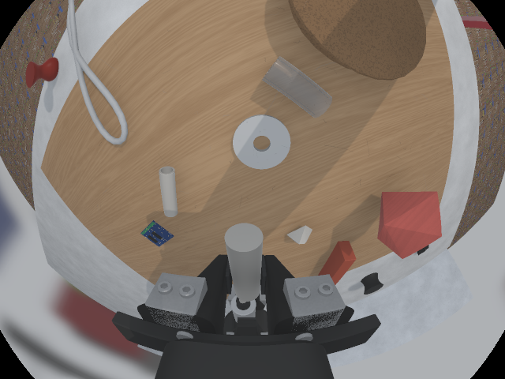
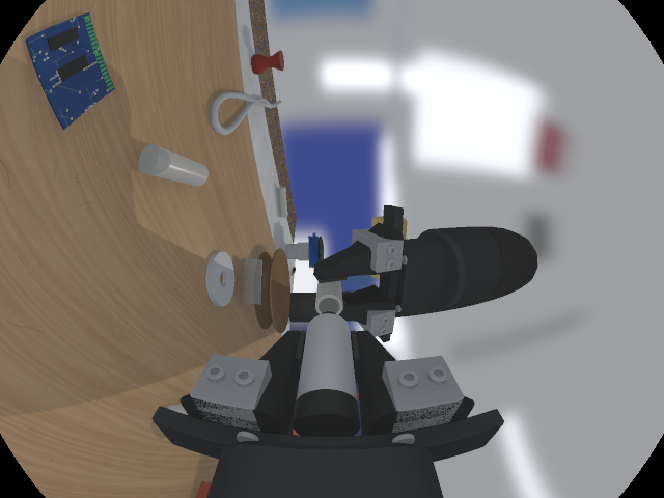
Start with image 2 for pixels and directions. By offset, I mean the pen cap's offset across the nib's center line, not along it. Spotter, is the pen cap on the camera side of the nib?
No
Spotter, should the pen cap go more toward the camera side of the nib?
Yes
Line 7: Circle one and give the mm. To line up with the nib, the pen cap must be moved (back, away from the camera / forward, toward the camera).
Forward, toward the camera, 3 mm
